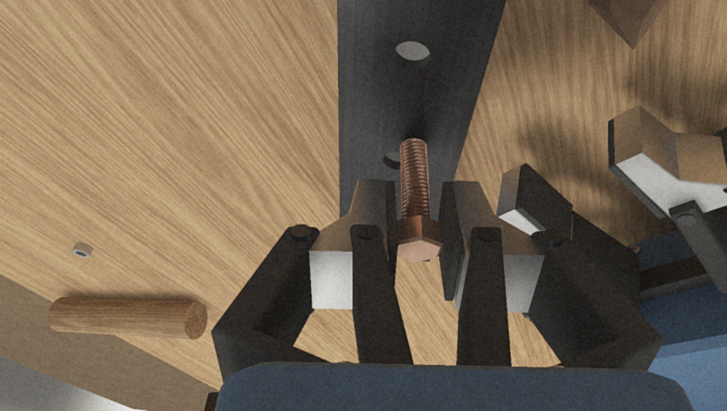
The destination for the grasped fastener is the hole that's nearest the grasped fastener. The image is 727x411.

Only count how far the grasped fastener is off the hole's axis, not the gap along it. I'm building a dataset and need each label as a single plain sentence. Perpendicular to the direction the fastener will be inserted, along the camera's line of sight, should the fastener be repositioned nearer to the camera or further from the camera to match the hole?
It should be repositioned further from the camera.
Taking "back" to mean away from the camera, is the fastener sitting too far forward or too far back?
too far forward
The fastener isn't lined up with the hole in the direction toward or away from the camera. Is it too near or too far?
Too near
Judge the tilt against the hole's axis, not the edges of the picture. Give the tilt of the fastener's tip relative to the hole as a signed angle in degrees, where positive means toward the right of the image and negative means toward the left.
-9°
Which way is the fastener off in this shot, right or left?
It's off to the right.
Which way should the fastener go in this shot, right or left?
It should go left.
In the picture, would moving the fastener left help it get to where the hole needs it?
Yes
